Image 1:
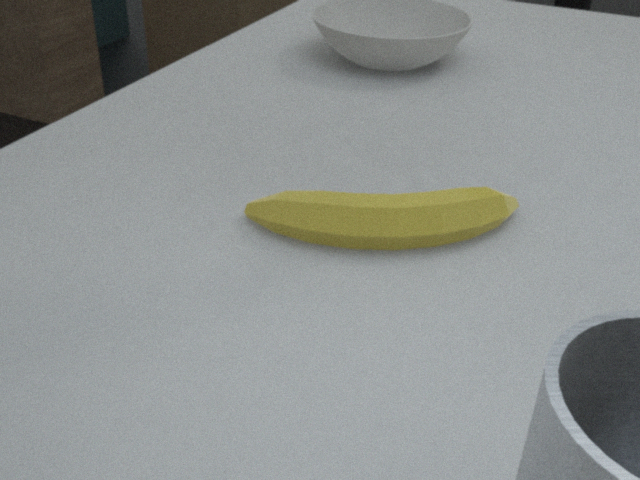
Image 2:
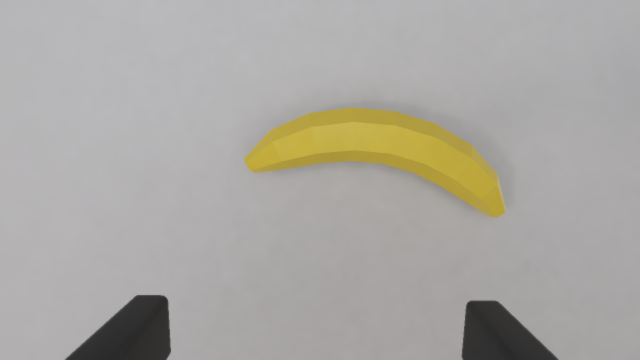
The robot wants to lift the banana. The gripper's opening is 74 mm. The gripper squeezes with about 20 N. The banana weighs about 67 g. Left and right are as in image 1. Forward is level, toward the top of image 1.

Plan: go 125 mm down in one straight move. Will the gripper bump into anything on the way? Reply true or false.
false
